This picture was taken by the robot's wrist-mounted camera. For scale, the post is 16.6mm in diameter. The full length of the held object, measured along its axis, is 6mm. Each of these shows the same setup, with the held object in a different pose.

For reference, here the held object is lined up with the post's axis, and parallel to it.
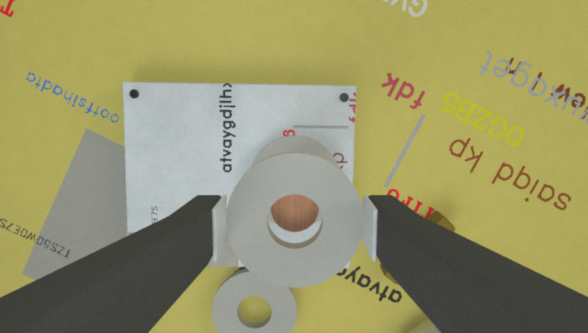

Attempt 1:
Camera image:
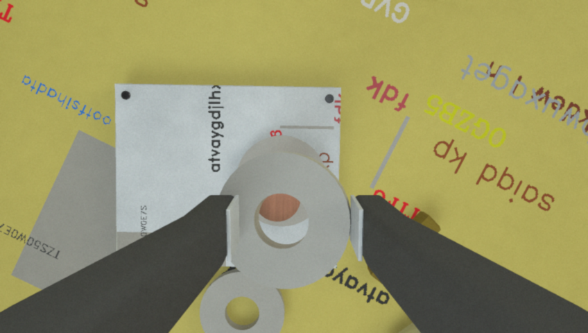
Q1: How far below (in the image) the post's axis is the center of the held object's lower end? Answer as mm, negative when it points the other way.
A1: 4
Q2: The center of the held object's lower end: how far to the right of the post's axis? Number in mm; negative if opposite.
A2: 3
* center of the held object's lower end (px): (284, 217)
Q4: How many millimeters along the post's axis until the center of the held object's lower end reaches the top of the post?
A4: Unclear when looking along the axis: about 9 to 26 mm. A side view would settle it.

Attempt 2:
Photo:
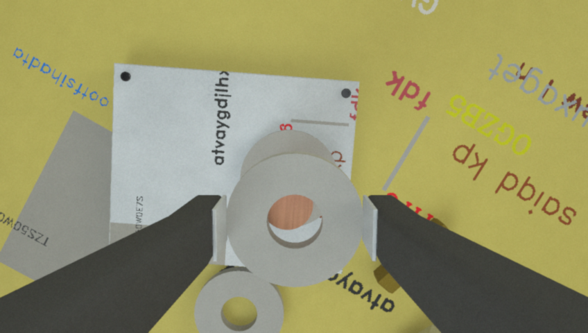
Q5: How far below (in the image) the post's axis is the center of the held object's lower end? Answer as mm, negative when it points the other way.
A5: 4
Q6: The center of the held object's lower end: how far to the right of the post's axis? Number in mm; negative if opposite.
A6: 2
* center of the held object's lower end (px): (294, 216)
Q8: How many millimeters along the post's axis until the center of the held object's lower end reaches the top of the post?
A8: Unclear when looking along the axis: about 0 to 11 mm. A side view would settle it.

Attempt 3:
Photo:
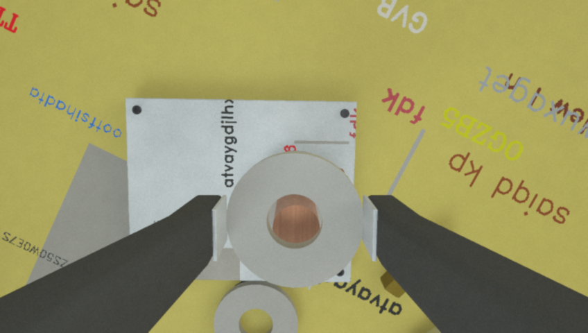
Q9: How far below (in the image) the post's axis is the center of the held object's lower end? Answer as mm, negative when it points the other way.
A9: -7
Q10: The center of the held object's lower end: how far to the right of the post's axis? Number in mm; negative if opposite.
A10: 0
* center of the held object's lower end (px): (295, 217)
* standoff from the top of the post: 12 mm

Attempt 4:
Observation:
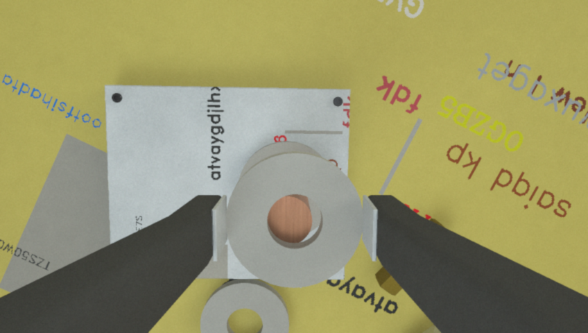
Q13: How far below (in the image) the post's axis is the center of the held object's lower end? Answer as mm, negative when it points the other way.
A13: -2
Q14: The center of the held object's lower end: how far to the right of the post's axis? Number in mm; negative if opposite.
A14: 2
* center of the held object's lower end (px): (294, 216)
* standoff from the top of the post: 2 mm

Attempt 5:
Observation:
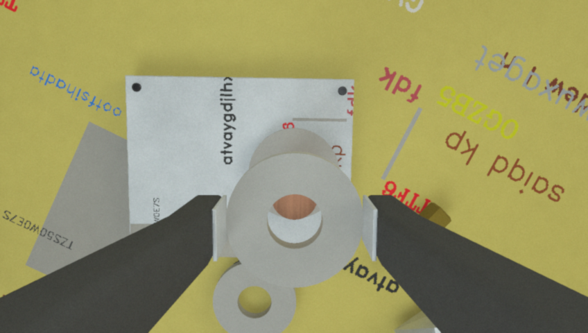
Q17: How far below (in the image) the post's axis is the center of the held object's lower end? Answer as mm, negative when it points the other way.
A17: 3
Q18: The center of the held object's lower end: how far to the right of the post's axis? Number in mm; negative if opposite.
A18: 0
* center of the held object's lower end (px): (294, 216)
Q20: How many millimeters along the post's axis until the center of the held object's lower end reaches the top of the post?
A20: Unclear when looking along the axis: about 10 to 27 mm. A side view would settle it.

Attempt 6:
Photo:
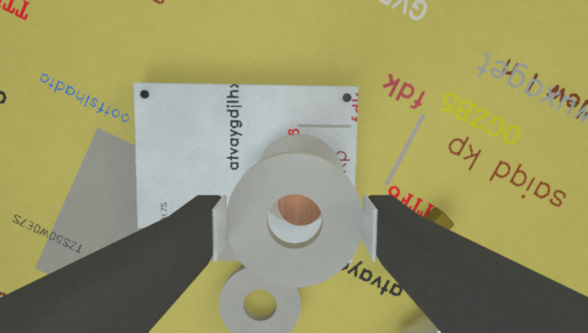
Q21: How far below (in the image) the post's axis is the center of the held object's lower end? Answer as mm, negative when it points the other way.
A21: 0
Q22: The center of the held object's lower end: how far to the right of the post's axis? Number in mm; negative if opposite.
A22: -2
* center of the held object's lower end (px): (294, 216)
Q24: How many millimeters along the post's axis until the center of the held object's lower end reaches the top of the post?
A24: Unclear when looking along the axis: about 13 to 30 mm. A side view would settle it.

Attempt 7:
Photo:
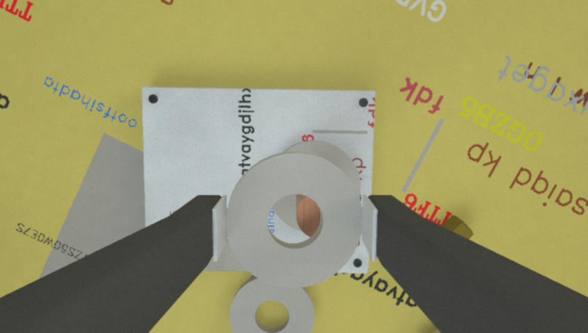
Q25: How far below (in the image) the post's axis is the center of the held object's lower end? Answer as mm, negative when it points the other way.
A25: -2
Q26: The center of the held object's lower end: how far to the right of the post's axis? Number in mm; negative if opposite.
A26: -9
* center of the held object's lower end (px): (293, 217)
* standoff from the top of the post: 11 mm
